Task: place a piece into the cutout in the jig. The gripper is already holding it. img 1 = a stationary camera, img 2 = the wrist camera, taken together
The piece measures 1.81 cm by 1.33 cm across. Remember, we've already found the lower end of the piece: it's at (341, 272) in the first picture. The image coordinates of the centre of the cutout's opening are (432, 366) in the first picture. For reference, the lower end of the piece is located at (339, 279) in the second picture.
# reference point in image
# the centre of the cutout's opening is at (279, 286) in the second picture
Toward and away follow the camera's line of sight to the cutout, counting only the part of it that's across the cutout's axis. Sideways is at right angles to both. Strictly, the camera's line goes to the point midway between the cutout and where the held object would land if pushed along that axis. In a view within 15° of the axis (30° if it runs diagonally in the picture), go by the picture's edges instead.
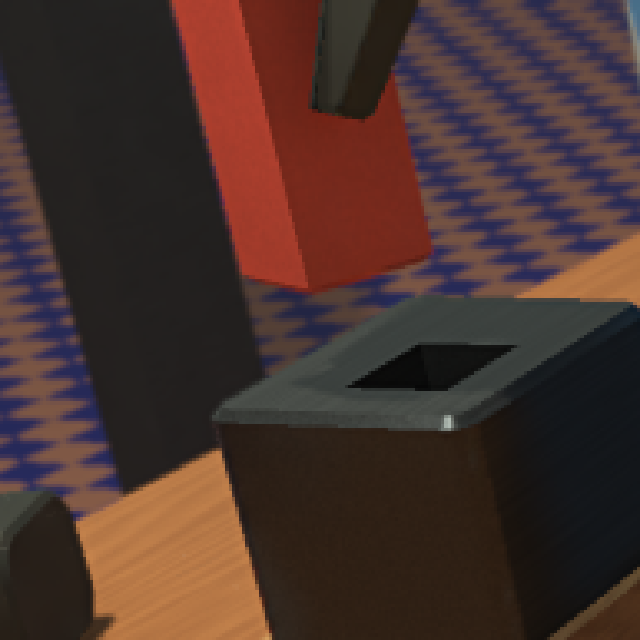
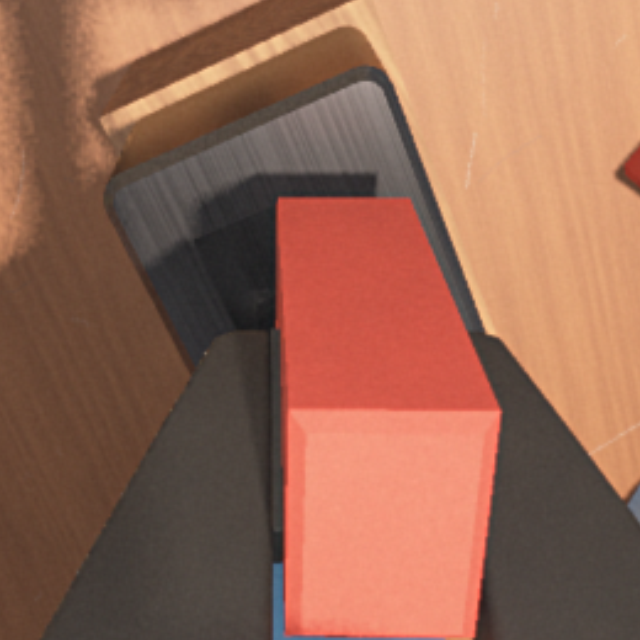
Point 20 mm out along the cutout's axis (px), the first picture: (395, 203)
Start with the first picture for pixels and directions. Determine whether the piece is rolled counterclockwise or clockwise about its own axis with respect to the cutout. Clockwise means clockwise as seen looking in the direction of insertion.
Clockwise
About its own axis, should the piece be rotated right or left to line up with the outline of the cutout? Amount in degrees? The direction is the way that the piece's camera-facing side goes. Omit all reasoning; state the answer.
Right, 24°
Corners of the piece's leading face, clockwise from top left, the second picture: (287, 206), (397, 205), (388, 348), (285, 347)
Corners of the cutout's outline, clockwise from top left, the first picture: (343, 388), (419, 342), (518, 345), (445, 391)
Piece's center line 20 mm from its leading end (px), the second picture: (354, 358)
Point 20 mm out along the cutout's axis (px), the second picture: (282, 357)
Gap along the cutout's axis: 12 mm
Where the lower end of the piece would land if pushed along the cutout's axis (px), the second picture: (332, 241)
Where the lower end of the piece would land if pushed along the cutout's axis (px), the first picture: (364, 371)
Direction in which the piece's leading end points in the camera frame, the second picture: [0.02, -0.46, 0.89]
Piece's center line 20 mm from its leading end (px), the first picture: (300, 104)
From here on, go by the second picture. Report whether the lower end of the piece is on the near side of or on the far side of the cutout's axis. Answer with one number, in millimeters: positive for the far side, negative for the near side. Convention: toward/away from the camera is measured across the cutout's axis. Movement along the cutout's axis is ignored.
-5
